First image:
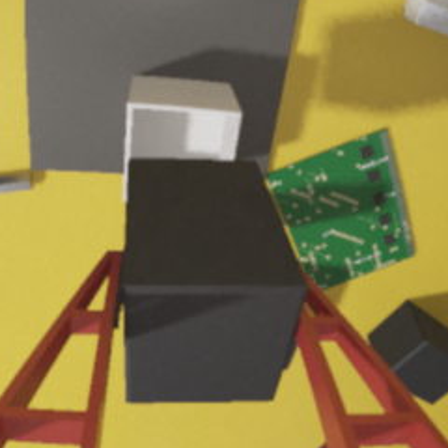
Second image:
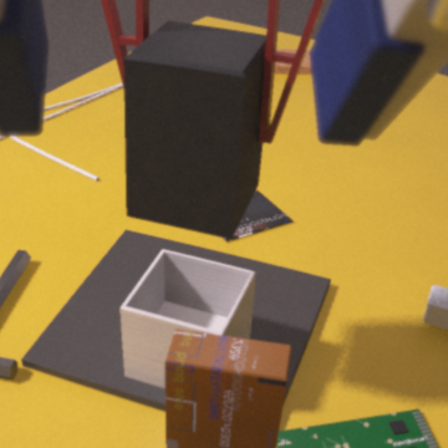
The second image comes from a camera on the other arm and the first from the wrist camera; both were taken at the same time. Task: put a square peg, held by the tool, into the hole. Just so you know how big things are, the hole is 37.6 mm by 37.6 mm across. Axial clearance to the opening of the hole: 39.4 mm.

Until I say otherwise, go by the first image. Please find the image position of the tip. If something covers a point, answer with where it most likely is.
x=188, y=211
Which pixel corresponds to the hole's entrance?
x=180, y=158
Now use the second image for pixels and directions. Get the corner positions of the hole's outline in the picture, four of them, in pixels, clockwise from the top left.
x=164, y=251, x=251, y=272, x=219, y=331, x=125, y=306
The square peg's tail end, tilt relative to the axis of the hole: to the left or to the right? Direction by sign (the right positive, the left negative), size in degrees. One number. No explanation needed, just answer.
2
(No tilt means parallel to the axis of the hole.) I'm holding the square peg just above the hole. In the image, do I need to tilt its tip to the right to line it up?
Yes
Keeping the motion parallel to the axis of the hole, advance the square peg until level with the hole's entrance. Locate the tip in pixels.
x=193, y=288
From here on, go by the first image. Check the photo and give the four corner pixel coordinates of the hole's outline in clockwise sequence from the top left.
x=132, y=107, x=237, y=116, x=222, y=205, x=127, y=197
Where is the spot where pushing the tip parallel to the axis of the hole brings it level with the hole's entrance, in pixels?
x=183, y=157
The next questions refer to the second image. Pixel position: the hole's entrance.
x=190, y=288
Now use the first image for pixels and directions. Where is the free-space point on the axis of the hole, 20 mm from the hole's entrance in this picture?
x=182, y=182
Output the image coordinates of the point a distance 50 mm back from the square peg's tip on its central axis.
x=205, y=325
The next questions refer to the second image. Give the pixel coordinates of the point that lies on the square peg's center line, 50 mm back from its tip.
x=200, y=70
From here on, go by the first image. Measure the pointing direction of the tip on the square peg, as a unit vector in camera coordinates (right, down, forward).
[-0.01, -0.68, 0.73]
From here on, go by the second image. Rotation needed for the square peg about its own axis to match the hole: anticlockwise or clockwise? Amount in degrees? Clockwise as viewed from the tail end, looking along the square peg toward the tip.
clockwise, 3°
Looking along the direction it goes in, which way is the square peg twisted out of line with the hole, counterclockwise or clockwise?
It's twisted 3° counterclockwise out of line.
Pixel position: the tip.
x=195, y=202
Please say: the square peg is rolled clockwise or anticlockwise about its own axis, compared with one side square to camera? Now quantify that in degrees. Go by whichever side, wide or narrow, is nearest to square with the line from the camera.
clockwise, 16°
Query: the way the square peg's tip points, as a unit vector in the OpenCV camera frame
[0.00, 0.73, 0.68]
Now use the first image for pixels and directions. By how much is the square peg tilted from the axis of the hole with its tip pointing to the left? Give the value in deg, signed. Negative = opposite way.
2
